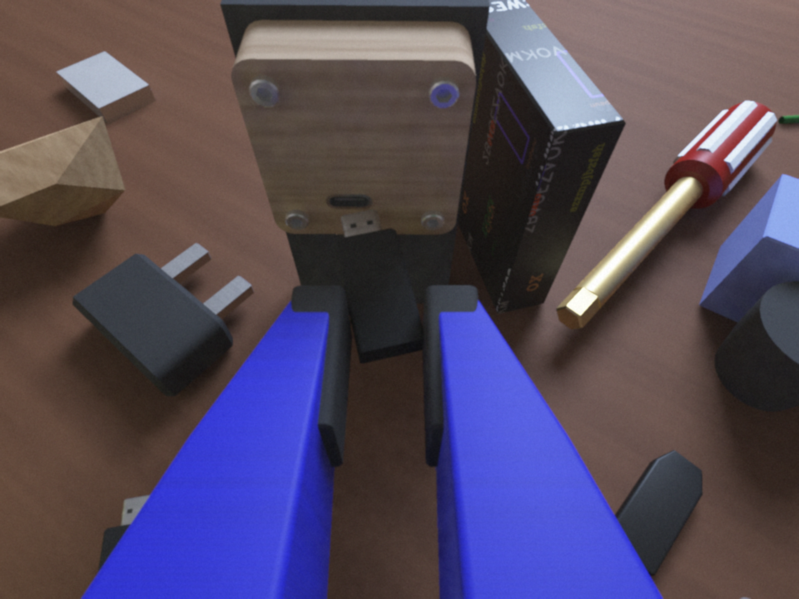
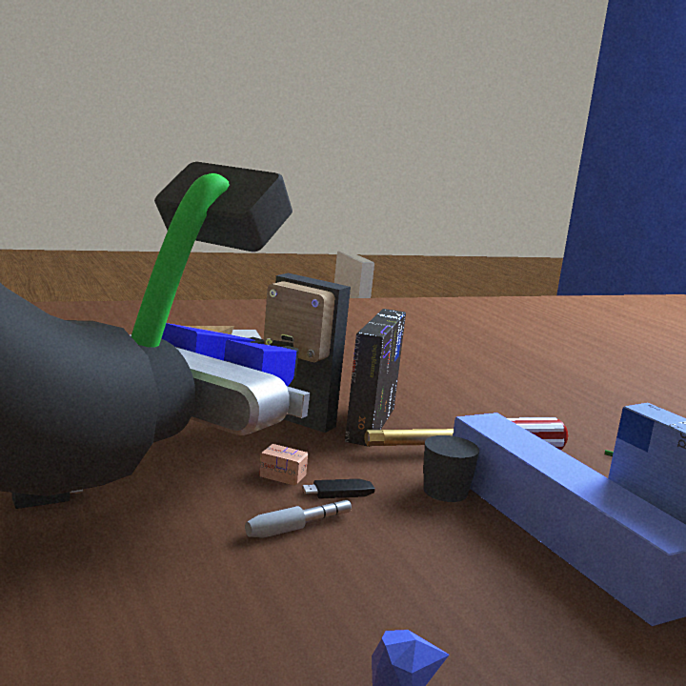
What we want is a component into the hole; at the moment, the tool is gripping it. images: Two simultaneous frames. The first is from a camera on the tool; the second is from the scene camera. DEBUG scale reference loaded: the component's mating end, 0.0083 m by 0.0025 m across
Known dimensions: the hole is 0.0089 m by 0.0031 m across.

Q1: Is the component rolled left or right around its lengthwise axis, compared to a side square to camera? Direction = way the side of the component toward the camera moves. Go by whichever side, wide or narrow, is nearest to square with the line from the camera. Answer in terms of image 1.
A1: Right
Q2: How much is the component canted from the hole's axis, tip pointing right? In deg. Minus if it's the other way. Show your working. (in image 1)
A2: Tip at [358, 214]
30 mm back along its center line: [389, 340]
If it were straight, that would be at [350, 332]
The difference has a component of 40.4 px right
At about 5.21 px/mm, that's 40.4 / 5.21 = 7.8 mm
Its rear end leans asin(7.8 / 30) = 15° that way, so its tip points left
=> -15
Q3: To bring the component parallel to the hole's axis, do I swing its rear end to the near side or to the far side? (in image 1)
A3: Near side
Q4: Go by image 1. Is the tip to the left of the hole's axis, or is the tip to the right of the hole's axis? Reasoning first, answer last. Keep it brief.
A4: Tip at [358, 214], hole at [349, 201]
Gap along the axis ≈ 2.8 mm
Pushed straight in, it lands at [359, 205]
Its miss has a component of 10.6 px right
Scale that way ≈ 4.52 px/mm
Offset = 10.6 / 4.52 = 2.3 mm
=> Right
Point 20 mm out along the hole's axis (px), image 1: [343, 273]
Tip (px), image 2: [287, 341]
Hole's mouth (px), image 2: [287, 338]
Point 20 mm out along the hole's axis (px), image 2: [268, 344]
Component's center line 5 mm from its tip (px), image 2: [284, 345]
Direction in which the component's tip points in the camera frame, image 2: [0.29, -0.40, 0.87]
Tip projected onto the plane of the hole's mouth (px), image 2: [289, 341]
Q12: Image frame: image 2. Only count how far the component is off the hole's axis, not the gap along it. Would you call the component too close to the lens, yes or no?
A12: Yes
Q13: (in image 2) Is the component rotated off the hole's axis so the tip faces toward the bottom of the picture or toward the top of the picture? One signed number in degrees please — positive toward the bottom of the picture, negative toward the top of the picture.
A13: -16
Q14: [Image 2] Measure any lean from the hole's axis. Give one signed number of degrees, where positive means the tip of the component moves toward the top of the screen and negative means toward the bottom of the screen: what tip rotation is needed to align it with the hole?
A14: -16
